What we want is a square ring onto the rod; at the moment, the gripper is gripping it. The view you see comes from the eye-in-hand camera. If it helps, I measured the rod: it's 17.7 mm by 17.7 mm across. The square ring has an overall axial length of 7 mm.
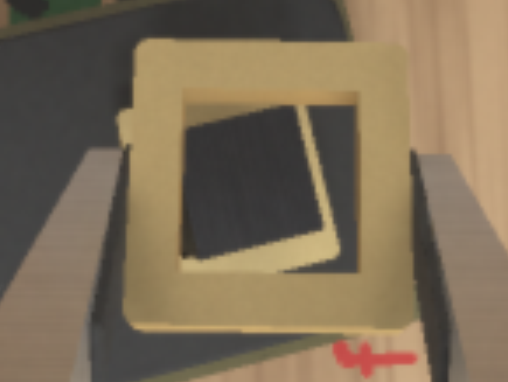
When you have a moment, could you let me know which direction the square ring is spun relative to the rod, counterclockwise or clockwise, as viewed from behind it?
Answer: Clockwise
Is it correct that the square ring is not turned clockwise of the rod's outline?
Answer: No
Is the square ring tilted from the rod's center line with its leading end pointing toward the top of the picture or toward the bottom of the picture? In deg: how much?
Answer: Down, 8.8°
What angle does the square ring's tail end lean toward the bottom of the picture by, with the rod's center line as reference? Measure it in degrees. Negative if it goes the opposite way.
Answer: -8.8
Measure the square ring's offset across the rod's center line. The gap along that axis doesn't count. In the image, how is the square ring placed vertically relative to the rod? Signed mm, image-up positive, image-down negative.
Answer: -1.8 mm
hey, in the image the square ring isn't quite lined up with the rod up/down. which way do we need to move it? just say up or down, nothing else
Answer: up
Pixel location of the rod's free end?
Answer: x=247, y=180
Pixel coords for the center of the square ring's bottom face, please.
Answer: x=269, y=190
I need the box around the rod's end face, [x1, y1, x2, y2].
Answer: [171, 102, 325, 261]
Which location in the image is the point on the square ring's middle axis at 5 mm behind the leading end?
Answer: x=269, y=182
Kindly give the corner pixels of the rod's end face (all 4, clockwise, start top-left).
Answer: x=171, y=131, x=294, y=102, x=325, y=229, x=199, y=261
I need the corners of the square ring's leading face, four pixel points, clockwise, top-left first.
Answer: x=140, y=55, x=401, y=59, x=407, y=335, x=127, y=330
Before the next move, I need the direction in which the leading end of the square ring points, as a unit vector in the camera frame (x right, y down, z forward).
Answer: [0.00, 0.39, 0.92]
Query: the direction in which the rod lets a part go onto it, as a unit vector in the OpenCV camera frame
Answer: [-0.10, 0.25, 0.96]
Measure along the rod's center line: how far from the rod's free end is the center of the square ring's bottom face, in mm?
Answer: Hard to tell from nearly end-on: probably 33 to 57 mm. A look from the side would help.
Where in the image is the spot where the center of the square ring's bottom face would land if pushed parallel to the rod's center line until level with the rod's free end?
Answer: x=233, y=193
